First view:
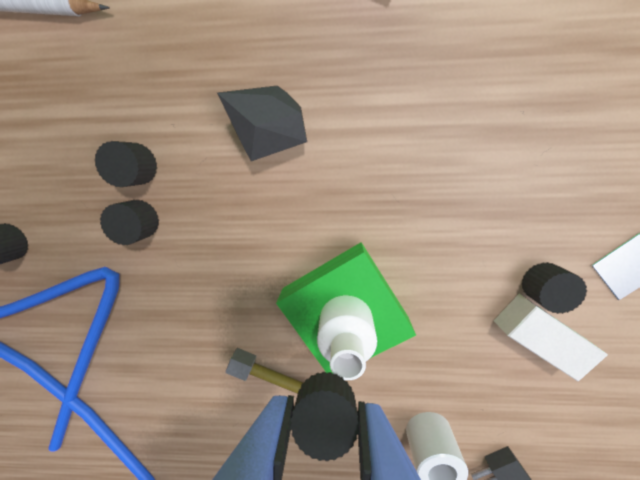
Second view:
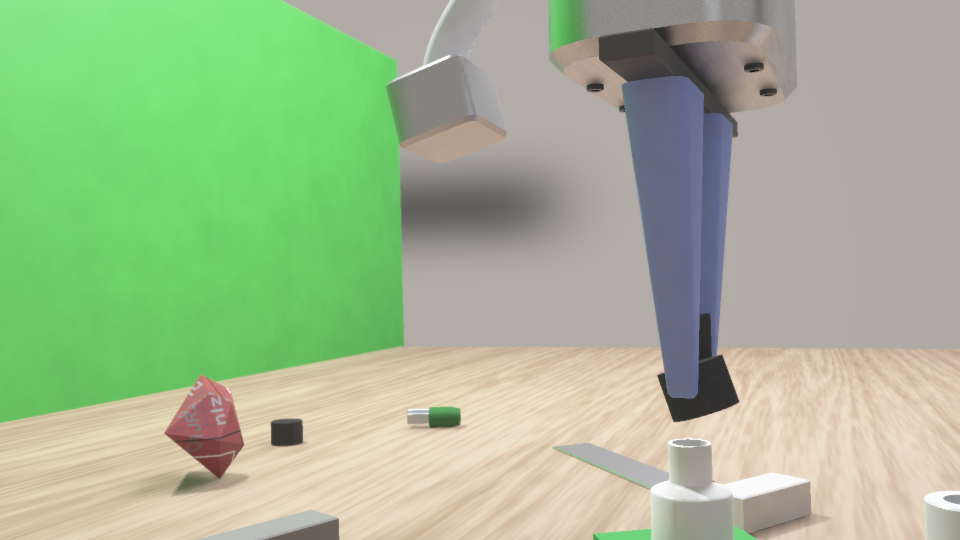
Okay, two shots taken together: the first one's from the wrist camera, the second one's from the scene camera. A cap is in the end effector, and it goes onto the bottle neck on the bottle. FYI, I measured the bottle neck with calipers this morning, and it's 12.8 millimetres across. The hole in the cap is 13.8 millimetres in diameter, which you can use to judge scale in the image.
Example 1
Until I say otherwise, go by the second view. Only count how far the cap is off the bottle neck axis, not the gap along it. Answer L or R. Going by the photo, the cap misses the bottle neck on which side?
R

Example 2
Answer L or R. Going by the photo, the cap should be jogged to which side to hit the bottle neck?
L

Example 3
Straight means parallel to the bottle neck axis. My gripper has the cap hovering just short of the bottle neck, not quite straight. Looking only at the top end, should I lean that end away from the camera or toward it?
Toward the camera.

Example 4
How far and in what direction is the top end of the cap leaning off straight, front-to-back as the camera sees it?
3° away from the camera

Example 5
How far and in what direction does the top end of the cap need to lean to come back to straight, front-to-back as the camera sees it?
3° toward the camera

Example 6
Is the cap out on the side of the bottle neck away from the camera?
No

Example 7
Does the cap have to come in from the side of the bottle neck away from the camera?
No

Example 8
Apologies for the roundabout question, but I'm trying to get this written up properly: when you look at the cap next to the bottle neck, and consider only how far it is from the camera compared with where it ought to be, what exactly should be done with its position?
Move it farther from the camera

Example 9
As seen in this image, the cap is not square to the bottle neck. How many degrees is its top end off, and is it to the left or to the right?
18 degrees, to the left

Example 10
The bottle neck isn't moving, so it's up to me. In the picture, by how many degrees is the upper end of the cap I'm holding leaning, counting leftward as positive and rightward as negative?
18°

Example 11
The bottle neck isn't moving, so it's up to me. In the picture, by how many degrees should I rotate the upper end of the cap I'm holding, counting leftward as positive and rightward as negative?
-18°
